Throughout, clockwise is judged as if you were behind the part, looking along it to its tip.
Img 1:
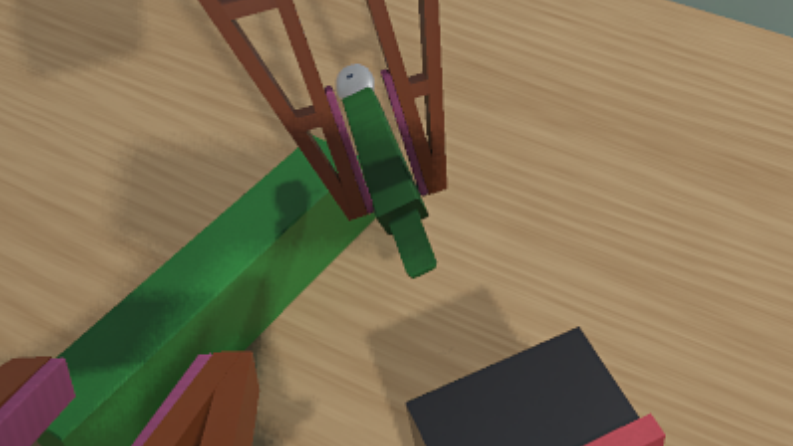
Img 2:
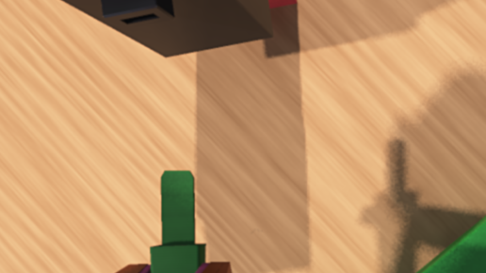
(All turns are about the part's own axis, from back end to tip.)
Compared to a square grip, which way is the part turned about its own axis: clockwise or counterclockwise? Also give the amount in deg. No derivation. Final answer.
clockwise, 12 deg
